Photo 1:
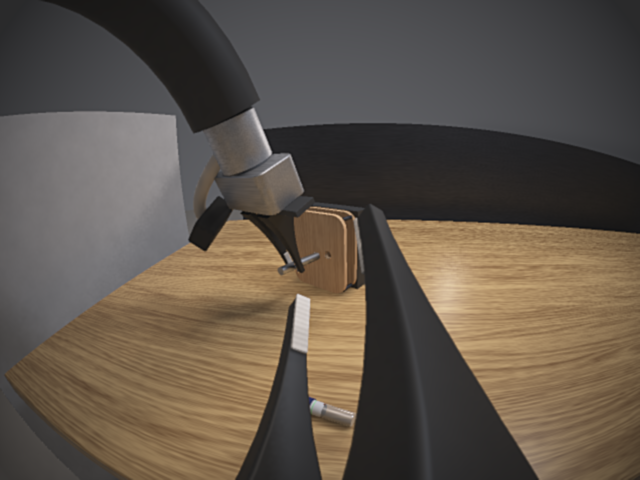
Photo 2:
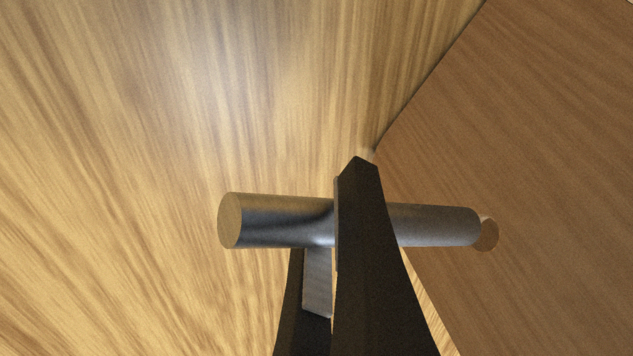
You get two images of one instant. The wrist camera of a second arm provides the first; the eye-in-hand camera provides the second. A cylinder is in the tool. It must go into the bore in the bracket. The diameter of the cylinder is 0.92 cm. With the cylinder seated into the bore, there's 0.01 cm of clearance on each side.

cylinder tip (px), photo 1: (316, 256)
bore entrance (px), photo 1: (327, 255)
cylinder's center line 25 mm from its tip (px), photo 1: (303, 261)
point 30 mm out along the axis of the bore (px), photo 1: (311, 262)
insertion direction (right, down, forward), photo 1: [0.64, -0.29, 0.71]
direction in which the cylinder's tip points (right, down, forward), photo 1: [0.62, -0.25, 0.74]
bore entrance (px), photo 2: (481, 233)
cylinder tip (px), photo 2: (464, 226)
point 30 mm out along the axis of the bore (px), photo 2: (401, 226)
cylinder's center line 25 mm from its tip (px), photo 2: (388, 224)
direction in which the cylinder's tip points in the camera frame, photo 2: [0.81, 0.08, 0.58]
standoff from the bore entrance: 14.5 mm
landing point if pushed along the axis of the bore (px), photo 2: (500, 230)
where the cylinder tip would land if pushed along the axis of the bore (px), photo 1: (324, 252)
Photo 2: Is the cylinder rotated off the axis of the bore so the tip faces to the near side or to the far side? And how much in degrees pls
far side, 0.6°
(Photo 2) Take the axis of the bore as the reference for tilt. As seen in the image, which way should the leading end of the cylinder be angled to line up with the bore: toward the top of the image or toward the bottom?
bottom
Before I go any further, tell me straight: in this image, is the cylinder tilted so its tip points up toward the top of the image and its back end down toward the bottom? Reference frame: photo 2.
Yes
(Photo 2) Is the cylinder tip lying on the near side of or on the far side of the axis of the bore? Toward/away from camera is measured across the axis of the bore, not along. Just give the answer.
near side
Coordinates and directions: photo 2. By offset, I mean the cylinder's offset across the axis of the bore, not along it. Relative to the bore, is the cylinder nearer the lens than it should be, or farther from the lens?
Nearer
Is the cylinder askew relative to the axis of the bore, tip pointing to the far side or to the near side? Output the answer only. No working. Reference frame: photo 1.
far side
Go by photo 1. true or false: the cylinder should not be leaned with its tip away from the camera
true
